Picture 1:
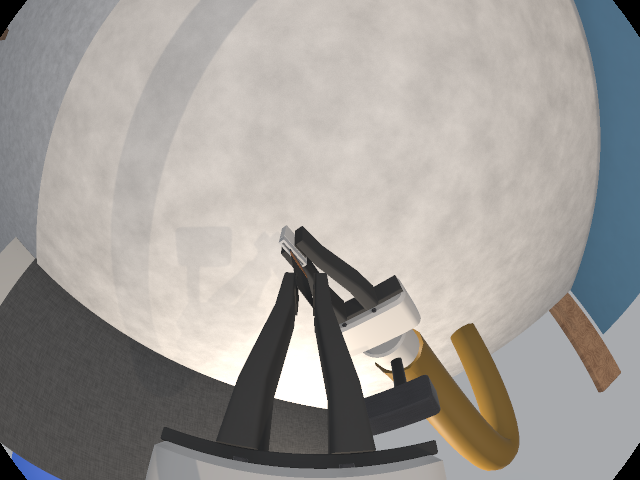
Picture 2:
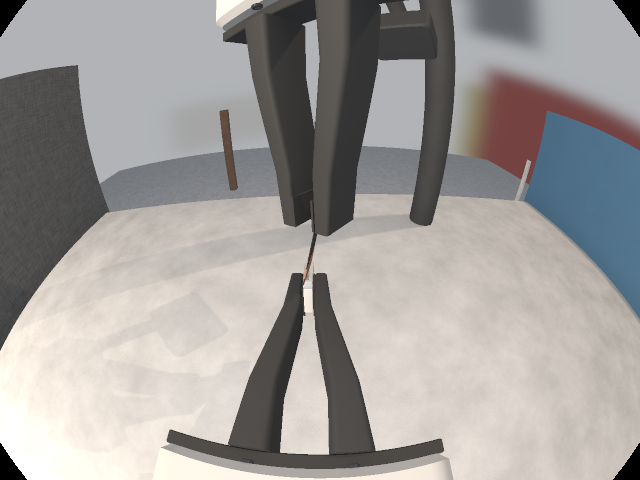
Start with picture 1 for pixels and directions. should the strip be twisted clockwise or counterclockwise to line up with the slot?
counterclockwise
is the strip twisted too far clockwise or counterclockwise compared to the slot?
clockwise
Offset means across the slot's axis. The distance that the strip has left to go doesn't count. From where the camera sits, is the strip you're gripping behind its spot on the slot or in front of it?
Behind
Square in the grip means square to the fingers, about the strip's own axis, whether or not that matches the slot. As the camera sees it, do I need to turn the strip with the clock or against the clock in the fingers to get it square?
with
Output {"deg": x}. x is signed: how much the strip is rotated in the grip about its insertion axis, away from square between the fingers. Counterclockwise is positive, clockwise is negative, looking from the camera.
{"deg": 29}
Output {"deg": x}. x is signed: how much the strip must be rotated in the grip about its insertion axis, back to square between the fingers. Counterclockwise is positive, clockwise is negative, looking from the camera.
{"deg": -29}
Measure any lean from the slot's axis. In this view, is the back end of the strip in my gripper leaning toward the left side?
No
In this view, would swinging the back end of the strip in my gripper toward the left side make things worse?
No
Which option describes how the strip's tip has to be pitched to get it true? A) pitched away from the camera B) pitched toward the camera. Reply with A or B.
B
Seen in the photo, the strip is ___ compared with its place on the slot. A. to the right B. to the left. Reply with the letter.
A
